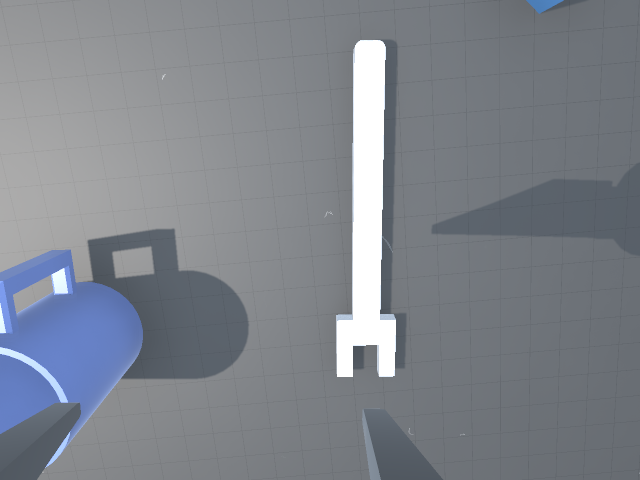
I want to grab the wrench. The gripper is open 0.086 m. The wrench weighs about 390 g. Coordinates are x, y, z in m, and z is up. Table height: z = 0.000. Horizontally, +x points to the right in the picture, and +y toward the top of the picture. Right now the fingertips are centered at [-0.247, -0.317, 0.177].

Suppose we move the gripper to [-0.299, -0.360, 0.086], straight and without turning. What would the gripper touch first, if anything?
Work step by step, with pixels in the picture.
Path of the gripper's tip: [222, 411] to [159, 384]
Height above the table: 0.177 m to 0.086 m
After 0.100 m, a finger hits the mug at [61, 390].
Answer: The mug

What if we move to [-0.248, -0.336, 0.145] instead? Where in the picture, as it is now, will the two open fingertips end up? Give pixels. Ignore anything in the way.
[127, 404] and [351, 409]

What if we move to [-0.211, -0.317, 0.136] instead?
[224, 346] and [441, 351]

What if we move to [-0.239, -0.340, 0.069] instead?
[198, 331] and [355, 335]
